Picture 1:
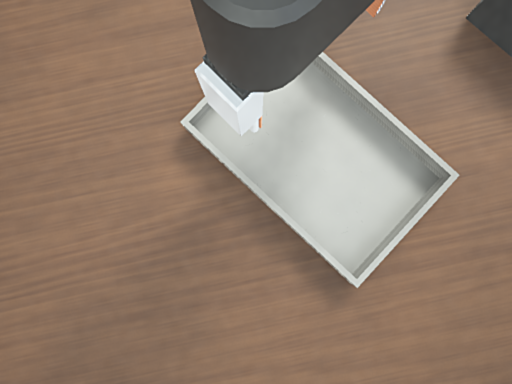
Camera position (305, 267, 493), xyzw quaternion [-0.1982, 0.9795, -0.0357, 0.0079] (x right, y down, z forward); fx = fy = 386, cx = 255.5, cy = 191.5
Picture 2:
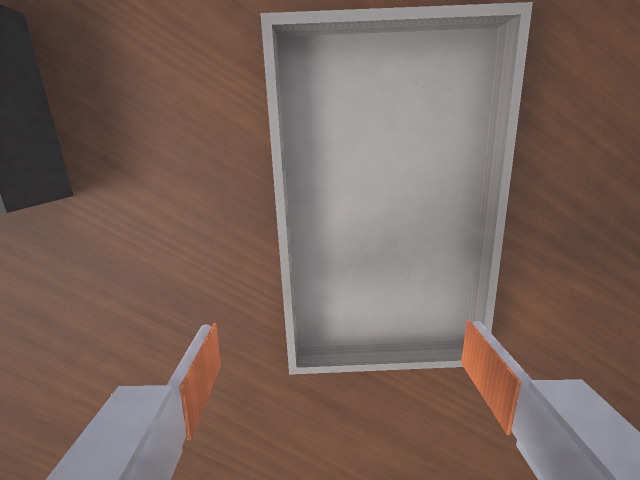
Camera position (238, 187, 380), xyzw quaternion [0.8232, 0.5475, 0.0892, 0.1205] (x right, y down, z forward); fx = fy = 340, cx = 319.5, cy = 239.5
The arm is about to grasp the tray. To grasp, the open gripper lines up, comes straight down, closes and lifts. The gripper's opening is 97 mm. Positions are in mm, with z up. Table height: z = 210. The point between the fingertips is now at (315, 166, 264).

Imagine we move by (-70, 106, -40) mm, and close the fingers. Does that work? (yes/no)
yes
